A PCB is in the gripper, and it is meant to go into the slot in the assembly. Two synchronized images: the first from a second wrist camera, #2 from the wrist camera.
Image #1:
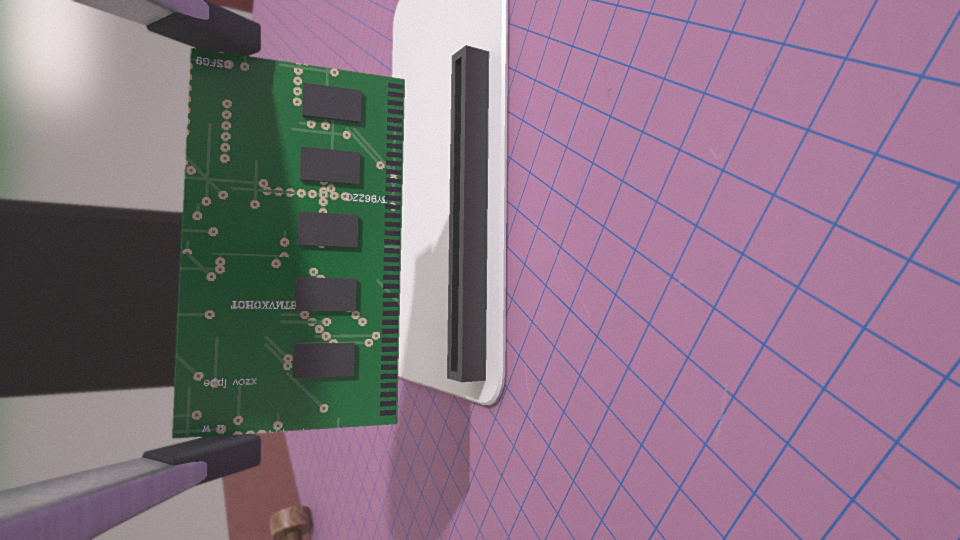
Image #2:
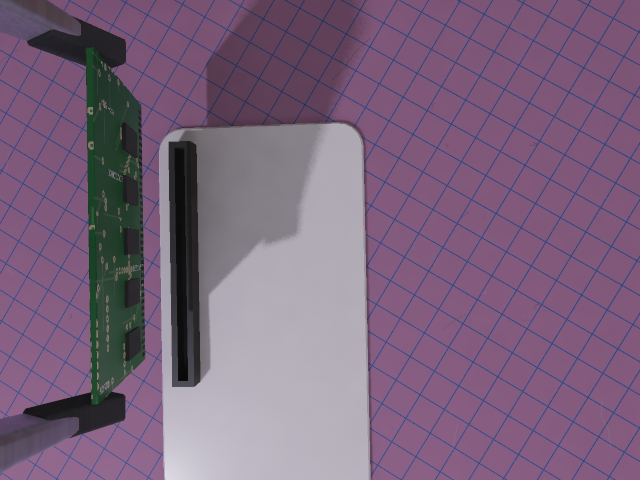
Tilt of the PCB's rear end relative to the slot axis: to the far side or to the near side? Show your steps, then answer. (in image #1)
If it were straight, the PCB would be seen about 67° from end-on
It's seen about 78° from end-on
Its rear end leans 78 - 67 = 11° to the far side, so its leading end points to the near side
Final answer: far side

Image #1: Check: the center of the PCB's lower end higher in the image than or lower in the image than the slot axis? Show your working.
Leading end at [400, 248], slot at [456, 212]
Gap along the axis ≈ 17.8 mm
Pushed straight in, it lands at [468, 252]
Its miss has a component of 38.8 px toward the bottom of the picture
Scale that way ≈ 4.01 px/mm
Offset = 38.8 / 4.01 = 9.7 mm
Final answer: lower

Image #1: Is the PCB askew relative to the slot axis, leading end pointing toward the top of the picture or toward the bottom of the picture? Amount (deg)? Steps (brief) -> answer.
Leading end at [400, 248]
30 mm back along its center line: [259, 242]
If it were straight, that would be at [262, 240]
The difference has a component of 3.0 px toward the bottom of the picture
At about 4.86 px/mm, that's 3.0 / 4.86 = 0.6 mm
Its rear end leans asin(0.6 / 30) = 1° that way, so its leading end points toward the top of the picture
Final answer: 1 degree up

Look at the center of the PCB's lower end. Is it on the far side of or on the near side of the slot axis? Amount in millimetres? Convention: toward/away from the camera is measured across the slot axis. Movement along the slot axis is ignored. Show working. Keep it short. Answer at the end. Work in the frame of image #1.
Image #1: leading end at [400, 248], slot at [456, 212]
Image #2: leading end at [140, 231], slot at [181, 263]
Let g be the gap along the axis, d the offset away from image #1's camera, and s the offset downward in image #1
s ≈ 9.7 mm
In image #1 it looks 11.9 mm out along the axis: 0.88 g + 0.47 d - 0.02 s = 11.9
In image #2 it looks 11.2 mm out along the axis: 0.34 g - 0.92 d - 0.18 s = 11.2
Solving: g = 17.8 mm, d = -7.5 mm
Final answer: 7.5 mm to the near side
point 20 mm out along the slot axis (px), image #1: [382, 205]
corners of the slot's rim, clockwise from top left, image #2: [174, 147], [184, 147], [188, 380], [178, 380]
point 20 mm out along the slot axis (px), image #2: [158, 265]
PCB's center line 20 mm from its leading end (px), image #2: [122, 229]
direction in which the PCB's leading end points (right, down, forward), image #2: [-0.11, 0.01, 0.99]
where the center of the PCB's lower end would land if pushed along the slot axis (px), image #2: [162, 233]
